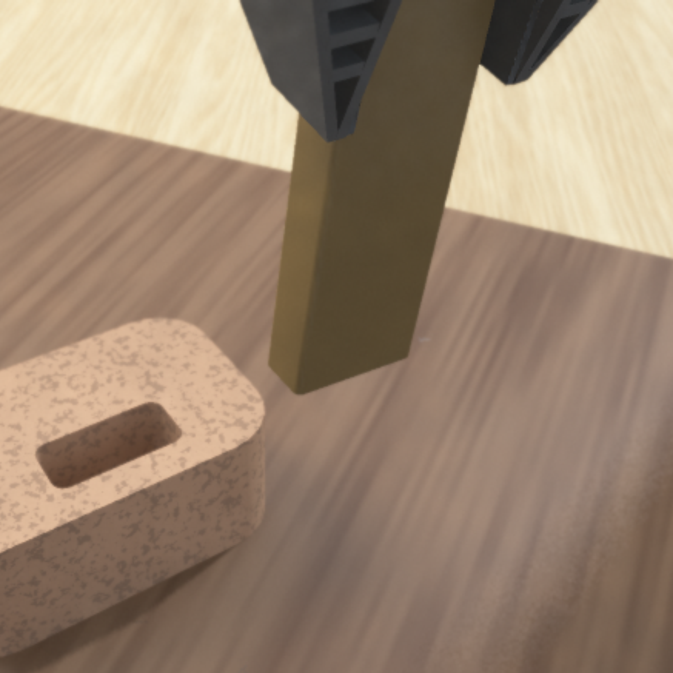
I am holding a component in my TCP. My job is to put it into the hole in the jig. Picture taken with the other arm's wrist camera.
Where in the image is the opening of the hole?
(109, 443)
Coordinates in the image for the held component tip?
(339, 359)
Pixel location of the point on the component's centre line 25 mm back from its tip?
(365, 217)
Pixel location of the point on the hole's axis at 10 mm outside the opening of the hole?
(102, 401)
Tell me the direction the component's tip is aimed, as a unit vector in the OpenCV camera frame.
[-0.09, 0.77, 0.64]
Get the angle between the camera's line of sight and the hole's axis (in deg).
45
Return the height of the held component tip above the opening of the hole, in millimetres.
24
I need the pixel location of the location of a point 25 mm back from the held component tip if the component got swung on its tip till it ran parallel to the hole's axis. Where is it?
(348, 219)
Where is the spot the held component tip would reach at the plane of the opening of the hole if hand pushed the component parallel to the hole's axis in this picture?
(332, 468)
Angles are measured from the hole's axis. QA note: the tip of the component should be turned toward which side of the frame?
Right
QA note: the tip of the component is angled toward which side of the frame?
Left
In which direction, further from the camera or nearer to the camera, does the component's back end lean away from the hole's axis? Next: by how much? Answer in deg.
1° further
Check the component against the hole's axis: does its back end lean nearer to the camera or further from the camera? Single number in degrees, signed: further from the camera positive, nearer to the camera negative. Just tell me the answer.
1
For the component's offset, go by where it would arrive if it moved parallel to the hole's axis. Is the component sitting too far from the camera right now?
No
